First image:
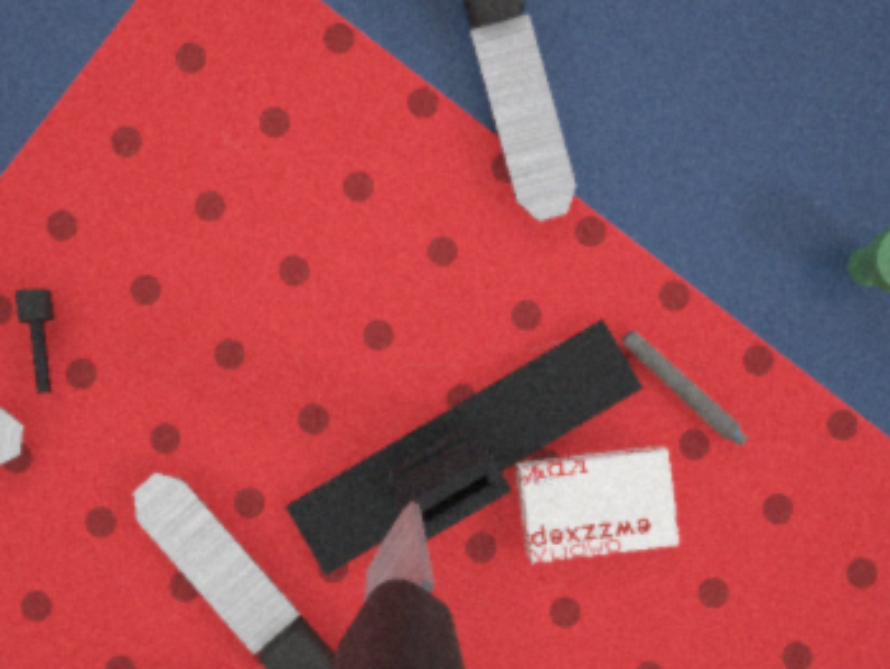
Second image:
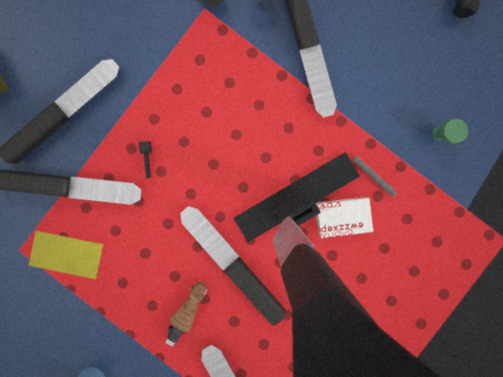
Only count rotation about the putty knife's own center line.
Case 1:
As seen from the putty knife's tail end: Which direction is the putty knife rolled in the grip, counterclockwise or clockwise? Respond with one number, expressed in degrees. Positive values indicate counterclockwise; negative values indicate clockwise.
27

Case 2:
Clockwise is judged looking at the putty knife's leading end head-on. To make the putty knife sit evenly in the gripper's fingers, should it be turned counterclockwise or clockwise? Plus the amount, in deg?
counterclockwise, 27°

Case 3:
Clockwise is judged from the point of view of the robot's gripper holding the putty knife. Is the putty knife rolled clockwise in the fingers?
no

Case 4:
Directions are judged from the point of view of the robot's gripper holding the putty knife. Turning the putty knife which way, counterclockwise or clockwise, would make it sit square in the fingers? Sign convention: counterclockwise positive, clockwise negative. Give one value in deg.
-27
